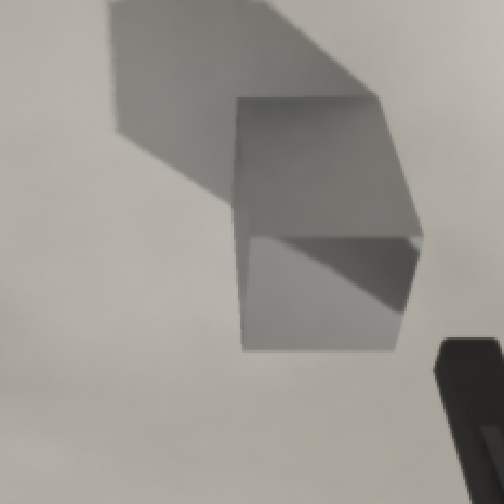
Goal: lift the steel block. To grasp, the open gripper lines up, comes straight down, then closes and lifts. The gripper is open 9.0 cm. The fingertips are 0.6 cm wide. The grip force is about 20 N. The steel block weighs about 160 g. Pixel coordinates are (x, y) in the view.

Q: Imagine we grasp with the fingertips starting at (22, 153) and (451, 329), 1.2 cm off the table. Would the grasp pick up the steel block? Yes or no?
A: No
